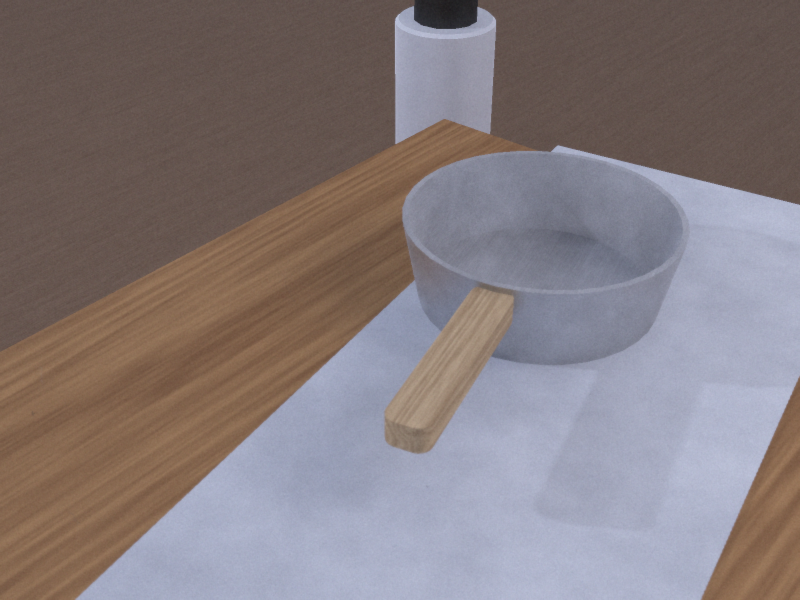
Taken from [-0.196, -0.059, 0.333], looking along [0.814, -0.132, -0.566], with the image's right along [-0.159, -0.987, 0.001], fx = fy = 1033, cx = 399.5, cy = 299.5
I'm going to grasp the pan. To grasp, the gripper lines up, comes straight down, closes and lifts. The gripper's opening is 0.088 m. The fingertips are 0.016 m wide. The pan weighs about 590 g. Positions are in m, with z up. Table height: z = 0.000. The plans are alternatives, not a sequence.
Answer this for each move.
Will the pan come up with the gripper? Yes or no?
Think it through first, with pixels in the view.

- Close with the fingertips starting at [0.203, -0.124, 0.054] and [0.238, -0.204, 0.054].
Open fingertips: [401, 301] and [545, 249]
Their height above the table: 0.054 m
Way in: clear.
Between the pads: nothing. They close 0.003 m short of it.
Answer: No

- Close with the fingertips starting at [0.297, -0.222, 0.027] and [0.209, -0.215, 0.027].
Open fingertips: [542, 233] and [576, 322]
Their height above the table: 0.027 m
Way in: a finger hits the pan at [597, 296].
Answer: No
